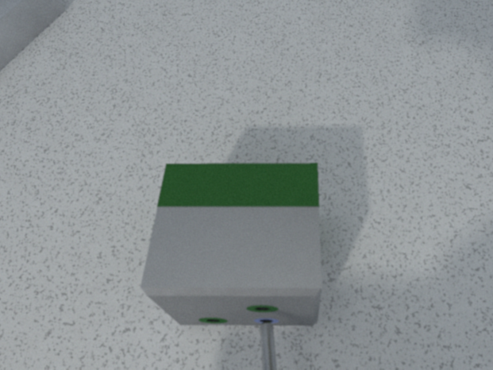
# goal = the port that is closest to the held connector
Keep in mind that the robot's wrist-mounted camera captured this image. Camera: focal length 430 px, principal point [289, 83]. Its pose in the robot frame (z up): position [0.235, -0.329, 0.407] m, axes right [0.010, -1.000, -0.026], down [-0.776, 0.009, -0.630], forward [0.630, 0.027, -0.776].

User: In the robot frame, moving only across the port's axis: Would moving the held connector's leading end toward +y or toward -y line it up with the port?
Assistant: +y
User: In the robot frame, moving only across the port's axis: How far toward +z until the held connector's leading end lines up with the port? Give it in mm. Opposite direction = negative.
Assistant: -1.5
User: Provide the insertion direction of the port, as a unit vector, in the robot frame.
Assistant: [1.00, 0.00, 0.00]
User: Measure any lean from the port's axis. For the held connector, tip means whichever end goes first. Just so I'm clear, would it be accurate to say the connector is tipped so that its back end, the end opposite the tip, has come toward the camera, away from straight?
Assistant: Yes
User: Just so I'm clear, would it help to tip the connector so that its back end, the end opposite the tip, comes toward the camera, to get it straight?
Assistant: No
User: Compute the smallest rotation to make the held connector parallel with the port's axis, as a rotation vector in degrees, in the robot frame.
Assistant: [0, -8, -8]
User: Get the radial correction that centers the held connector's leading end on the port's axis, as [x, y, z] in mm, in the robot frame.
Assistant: [0.0, 1.4, -1.5]
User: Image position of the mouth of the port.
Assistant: [262, 308]
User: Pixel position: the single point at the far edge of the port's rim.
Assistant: [262, 310]
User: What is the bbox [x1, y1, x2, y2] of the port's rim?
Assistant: [254, 307, 270, 310]
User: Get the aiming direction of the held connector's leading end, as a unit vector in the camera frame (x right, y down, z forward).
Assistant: [-0.12, -0.67, 0.73]
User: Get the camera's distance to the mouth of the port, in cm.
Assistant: 15.0 cm
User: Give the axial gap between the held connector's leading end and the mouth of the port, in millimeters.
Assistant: 4.2 mm
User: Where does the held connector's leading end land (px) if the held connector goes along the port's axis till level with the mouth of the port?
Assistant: [266, 307]
